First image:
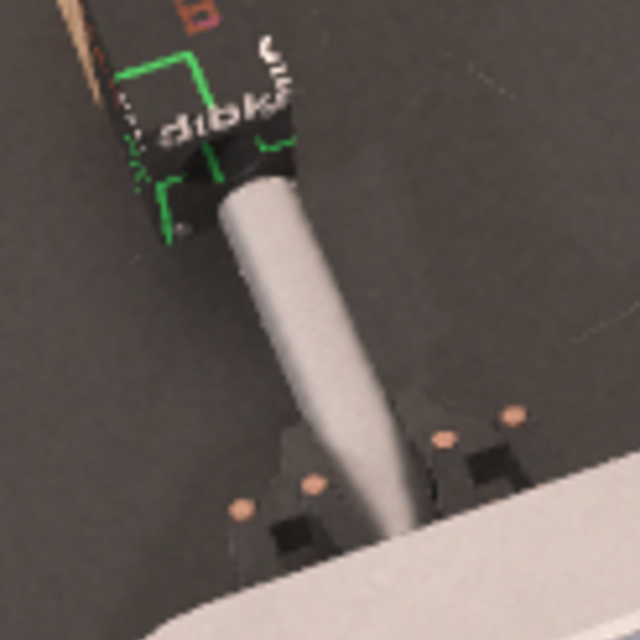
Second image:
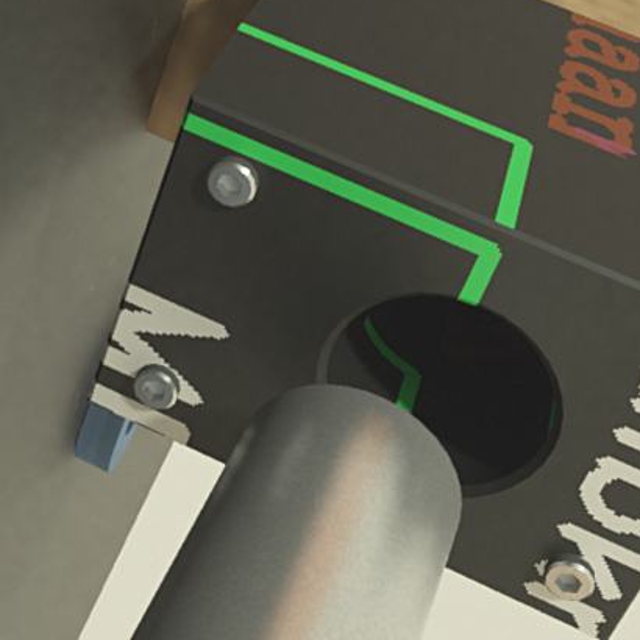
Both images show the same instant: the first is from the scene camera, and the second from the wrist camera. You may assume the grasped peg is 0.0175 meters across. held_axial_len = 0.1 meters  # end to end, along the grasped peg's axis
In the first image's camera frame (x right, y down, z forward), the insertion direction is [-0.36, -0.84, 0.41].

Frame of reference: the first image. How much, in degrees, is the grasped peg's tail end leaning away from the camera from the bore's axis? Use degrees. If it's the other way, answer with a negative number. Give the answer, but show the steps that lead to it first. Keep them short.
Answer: If it were straight, the grasped peg would be seen about 60° from end-on
It's seen about 64° from end-on
Its tail end leans 64 - 60 = 4° away from the camera, so its tip points toward the camera
=> 4

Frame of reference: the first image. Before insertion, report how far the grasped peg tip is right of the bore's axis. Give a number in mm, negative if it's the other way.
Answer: 3.1

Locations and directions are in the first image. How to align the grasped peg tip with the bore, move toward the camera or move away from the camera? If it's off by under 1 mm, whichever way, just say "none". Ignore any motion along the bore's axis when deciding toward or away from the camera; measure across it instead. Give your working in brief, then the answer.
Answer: The first image: tip at (252, 193), bore at (223, 161)
The second image: tip at (354, 465), bore at (436, 398)
Let g be the gap along the axis, d the offset away from the first image's camera, and s the offset to the right in the first image
s ≈ 3.1 mm
In the first image it looks 8.8 mm out along the axis: 0.86 g + 0.51 d = 8.8
In the second image it looks -4.7 mm across the axis (right is positive): -1.0 d - 0.01 s = -4.7
Solving: g = 7.5 mm, d = 4.7 mm
=> Toward

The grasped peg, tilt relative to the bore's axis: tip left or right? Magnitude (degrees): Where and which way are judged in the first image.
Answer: 0°

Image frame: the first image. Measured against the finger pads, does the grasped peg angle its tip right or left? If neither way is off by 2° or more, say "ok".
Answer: ok

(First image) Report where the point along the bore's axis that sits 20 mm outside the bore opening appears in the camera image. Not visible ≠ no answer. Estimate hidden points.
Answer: (255, 236)

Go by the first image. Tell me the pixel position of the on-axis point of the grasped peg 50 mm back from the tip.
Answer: (338, 392)

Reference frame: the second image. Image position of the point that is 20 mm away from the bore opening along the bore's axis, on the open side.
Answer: (391, 565)

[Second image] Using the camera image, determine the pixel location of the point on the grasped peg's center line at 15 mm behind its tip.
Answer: (298, 595)

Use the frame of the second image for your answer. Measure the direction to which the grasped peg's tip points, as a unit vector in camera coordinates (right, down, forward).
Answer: [0.39, -0.39, 0.84]

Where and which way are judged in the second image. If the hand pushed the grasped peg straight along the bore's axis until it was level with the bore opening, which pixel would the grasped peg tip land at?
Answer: (372, 410)

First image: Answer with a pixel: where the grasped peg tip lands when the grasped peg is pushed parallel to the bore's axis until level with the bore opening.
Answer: (241, 165)
